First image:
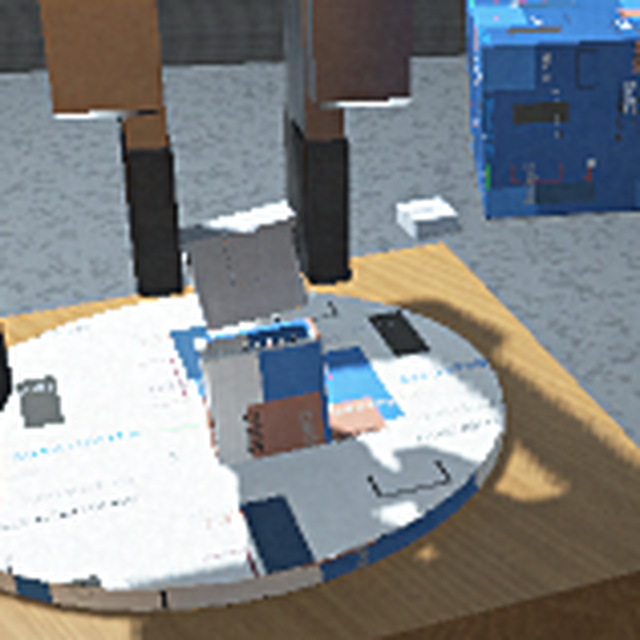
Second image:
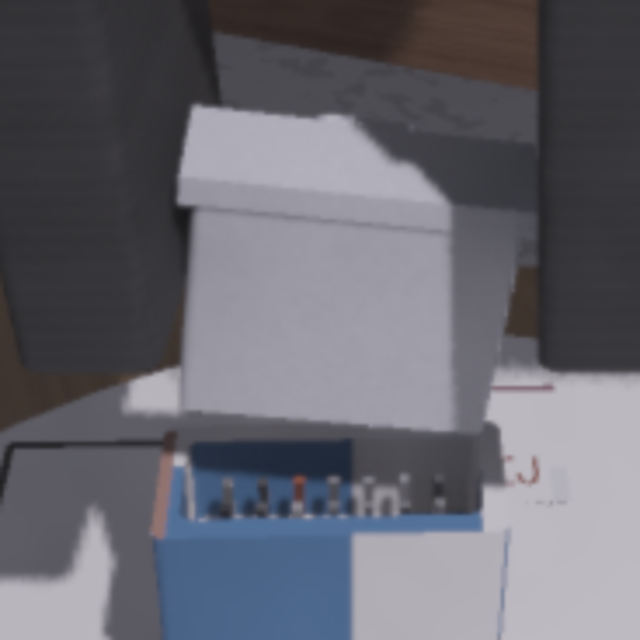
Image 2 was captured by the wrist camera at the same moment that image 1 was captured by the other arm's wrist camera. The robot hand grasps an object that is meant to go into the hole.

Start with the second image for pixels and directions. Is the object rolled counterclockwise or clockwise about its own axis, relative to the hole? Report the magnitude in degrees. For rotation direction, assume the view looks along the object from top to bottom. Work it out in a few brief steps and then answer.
Across its bottom, its midline runs from (183, 375) to (481, 400)
Matched to the hole, that would run from (182, 377) to (481, 398)
So it's rolled about 1° clockwise
Answer: clockwise, 1 degree
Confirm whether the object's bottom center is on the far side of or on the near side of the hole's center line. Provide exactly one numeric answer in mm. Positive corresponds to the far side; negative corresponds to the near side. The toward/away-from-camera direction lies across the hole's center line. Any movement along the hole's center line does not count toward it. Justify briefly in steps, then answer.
The second image: bottom at (334, 388), hole at (333, 477)
The first image: bottom at (255, 312), hole at (257, 339)
Let g be the gap along the axis, d the offset away from the second image's camera, and s the offset to the right in the second image
s ≈ 0.1 mm
In the second image it looks 6.0 mm out along the axis: 0.72 g + 0.69 d = 6.0
In the first image it looks 5.2 mm out along the axis: 0.9 g - 0.42 d - 0.08 s = 5.2
Solving: g = 6.6 mm, d = 1.8 mm
Answer: 1.8
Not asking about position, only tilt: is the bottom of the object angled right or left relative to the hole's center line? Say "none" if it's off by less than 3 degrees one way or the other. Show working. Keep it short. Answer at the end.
Bottom at (334, 388)
10 mm back along its center line: (350, 273)
If it were straight, that would be at (333, 271)
The difference has a component of 16.5 px right
At about 15.4 px/mm, that's 16.5 / 15.4 = 1.1 mm
Its top leans asin(1.1 / 10) = 6° that way, so its bottom points left
Answer: left
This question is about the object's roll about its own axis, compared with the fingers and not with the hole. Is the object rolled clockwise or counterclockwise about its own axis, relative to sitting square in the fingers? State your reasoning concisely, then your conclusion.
Across its bottom, its midline runs from (183, 375) to (481, 400)
Square in the fingers, that would run from (184, 368) to (481, 407)
So it's rolled about 4° counterclockwise
Answer: counterclockwise
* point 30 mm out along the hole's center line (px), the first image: (239, 196)
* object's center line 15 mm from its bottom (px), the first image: (238, 242)
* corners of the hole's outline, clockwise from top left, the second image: (187, 441), (477, 437), (485, 513), (178, 520)
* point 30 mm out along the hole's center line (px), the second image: (331, 111)
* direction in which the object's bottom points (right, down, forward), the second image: [-0.17, 0.81, 0.56]
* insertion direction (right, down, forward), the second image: [-0.07, 0.82, 0.57]
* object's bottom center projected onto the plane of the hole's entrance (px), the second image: (334, 459)
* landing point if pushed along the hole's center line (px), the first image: (259, 343)
